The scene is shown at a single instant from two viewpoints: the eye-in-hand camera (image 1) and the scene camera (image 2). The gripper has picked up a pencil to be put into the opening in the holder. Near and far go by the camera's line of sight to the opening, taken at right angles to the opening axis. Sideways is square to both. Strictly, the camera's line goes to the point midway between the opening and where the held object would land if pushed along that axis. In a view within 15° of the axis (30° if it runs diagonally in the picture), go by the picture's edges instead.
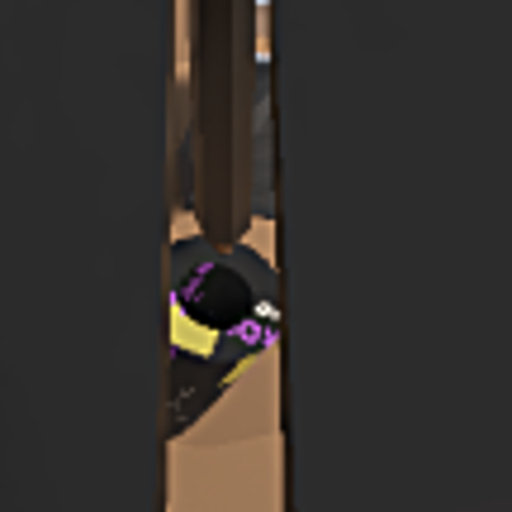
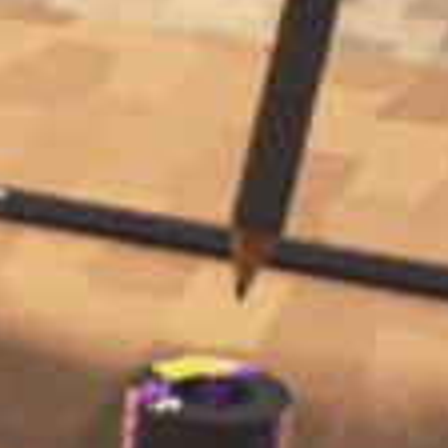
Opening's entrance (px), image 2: (211, 389)
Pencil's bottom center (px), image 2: (238, 302)
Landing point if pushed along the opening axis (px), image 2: (229, 387)
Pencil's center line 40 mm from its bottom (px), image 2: (309, 12)
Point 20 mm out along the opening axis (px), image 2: (225, 249)

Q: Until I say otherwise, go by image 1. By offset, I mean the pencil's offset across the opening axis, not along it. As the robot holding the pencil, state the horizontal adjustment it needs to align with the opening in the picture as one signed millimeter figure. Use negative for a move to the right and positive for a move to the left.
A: -2.9 mm

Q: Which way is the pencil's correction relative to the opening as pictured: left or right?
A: Right
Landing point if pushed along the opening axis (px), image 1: (198, 286)
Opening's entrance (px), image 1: (215, 296)

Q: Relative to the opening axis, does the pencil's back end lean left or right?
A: Left

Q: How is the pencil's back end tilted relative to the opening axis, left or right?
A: Left

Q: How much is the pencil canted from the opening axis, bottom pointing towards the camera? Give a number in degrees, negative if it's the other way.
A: -9
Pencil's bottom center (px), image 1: (223, 254)
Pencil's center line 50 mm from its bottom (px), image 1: (222, 71)
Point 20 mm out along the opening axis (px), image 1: (258, 241)
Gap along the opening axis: 12.2 mm

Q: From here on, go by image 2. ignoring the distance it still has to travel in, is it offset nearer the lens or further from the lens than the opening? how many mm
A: further from the lens, 1.6 mm

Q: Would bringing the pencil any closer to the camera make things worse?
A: No
